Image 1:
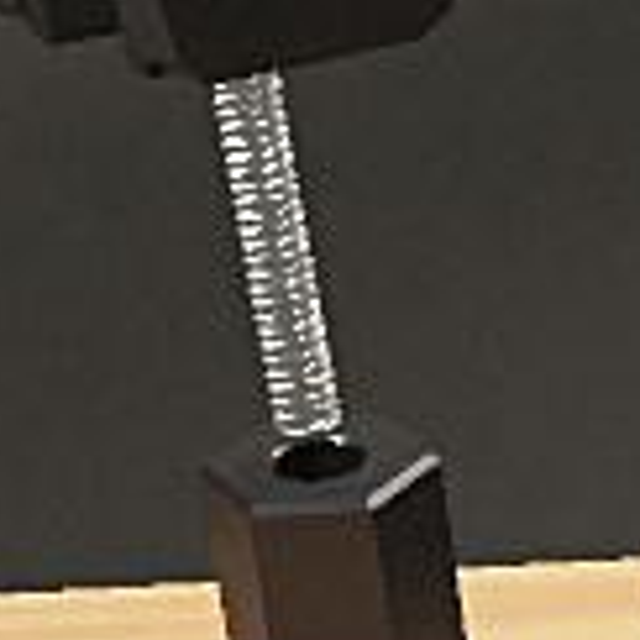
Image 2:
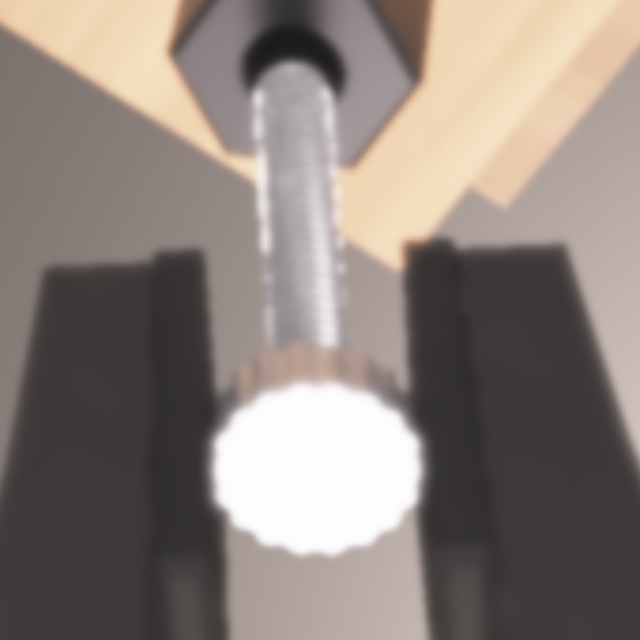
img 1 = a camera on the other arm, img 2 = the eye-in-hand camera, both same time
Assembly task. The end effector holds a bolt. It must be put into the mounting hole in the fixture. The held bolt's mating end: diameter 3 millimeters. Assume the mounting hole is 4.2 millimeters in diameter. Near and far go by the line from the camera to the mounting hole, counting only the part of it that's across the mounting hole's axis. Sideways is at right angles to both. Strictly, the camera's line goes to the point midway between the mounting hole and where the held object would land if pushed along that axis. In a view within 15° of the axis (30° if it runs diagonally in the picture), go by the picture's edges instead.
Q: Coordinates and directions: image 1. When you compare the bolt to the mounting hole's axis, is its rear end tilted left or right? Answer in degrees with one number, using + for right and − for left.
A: -1
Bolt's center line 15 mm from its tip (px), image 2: [307, 328]
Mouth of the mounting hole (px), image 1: [318, 458]
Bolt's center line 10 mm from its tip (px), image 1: [270, 216]
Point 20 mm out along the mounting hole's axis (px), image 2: [236, 372]

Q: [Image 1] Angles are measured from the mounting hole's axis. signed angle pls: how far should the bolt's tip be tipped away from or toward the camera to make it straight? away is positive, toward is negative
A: +8°

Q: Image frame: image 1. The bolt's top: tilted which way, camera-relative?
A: Away from the camera.
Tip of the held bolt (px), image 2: [292, 91]
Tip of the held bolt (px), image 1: [309, 426]
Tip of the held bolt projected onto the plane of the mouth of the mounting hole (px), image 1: [314, 458]
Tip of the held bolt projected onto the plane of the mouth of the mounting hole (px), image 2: [296, 69]
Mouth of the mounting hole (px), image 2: [293, 72]
